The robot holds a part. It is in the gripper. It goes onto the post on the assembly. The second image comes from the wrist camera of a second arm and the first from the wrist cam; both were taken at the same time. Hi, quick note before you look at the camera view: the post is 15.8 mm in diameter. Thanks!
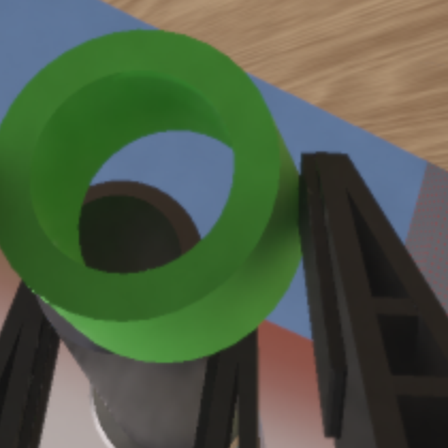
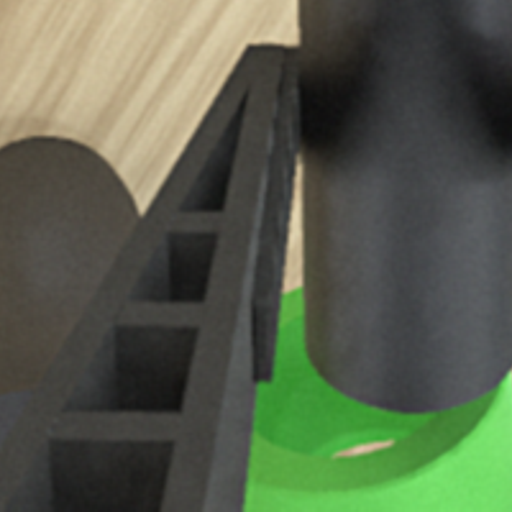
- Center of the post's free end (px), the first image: [116, 259]
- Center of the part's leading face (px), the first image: [170, 222]
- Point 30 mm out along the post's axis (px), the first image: [71, 154]
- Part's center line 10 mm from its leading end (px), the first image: [143, 186]
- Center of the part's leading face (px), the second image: [349, 373]
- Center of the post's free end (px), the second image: [412, 356]
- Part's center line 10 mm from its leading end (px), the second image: [368, 476]
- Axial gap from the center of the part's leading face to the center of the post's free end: 4.2 mm
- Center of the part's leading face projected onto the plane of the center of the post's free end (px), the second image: [348, 328]
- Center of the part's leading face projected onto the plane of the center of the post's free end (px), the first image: [174, 235]

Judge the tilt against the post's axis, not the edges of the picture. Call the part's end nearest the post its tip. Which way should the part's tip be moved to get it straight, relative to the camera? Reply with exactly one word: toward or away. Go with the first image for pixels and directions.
away

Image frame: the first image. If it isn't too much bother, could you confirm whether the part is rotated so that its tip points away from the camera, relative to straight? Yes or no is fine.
No

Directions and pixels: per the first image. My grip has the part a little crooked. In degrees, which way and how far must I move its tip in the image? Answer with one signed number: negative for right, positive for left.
7°

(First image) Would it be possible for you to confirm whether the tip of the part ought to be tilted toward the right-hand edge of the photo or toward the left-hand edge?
It ought to be tilted toward the left-hand edge.

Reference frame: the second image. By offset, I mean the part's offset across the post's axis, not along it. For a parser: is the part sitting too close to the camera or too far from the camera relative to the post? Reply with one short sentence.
It is too far from the camera.

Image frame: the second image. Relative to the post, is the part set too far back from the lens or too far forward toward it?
Too far back from the lens, 3.1 mm.
